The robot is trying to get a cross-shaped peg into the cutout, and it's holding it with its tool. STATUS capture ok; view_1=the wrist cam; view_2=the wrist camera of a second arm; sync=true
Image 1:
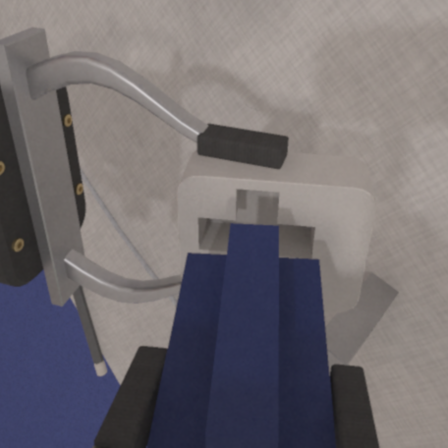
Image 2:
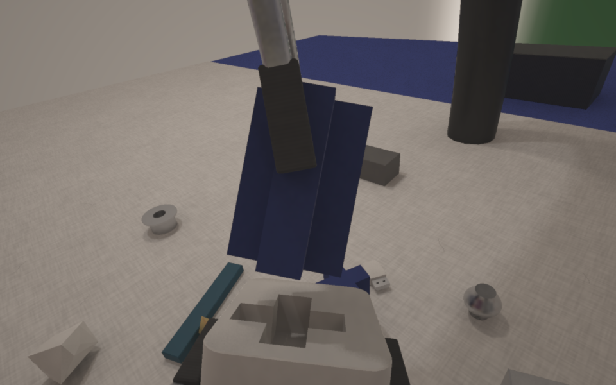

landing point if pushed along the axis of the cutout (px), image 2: [281, 314]
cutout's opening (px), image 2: [289, 316]
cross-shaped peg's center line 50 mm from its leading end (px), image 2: [312, 117]
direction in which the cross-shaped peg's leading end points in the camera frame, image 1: [0.04, -0.58, 0.82]

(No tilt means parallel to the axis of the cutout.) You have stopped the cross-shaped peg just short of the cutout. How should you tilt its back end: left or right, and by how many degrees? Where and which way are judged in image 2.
Left, 5.7°

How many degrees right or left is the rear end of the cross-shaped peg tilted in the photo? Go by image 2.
5.7° right.
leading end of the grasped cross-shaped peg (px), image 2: [285, 261]
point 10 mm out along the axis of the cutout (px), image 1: [252, 259]
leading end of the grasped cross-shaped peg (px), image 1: [252, 271]
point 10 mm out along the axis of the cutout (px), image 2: [292, 288]

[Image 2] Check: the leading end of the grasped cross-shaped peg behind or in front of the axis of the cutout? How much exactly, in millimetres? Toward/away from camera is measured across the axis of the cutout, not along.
behind, 1 mm

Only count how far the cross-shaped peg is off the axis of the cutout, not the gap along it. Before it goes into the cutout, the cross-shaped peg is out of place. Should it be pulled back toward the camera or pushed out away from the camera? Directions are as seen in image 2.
Pulled back
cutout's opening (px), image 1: [255, 238]

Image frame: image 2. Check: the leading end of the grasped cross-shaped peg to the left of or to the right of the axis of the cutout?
left

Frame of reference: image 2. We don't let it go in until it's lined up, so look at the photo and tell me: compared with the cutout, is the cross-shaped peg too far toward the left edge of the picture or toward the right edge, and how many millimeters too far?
Toward the left edge, 3 mm
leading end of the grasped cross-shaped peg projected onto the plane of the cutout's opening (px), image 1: [257, 231]
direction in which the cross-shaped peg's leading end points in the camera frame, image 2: [-0.18, 0.98, 0.01]
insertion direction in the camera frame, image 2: [-0.09, 0.99, 0.06]
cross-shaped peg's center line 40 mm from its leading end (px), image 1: [244, 407]
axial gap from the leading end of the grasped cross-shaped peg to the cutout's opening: 19 mm

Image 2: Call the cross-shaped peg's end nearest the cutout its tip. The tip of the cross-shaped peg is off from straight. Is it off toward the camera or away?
toward

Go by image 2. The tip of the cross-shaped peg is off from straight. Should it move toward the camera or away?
away

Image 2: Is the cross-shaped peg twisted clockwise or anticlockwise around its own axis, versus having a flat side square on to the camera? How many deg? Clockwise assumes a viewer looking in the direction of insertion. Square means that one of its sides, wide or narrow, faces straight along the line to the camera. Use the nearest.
clockwise, 4.7°

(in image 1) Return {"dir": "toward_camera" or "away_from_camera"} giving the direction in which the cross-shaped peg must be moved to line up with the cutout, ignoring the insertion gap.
{"dir": "away_from_camera"}

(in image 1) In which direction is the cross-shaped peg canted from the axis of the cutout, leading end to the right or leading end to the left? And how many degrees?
left, 3.1°

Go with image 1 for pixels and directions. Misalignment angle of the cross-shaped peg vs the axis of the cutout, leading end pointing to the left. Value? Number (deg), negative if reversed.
+3.1
